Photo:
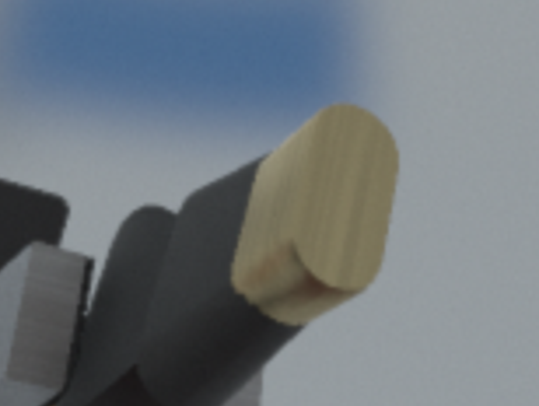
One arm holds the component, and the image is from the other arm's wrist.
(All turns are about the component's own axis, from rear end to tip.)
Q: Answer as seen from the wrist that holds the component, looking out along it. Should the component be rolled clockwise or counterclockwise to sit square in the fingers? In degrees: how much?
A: Clockwise, 8.5°
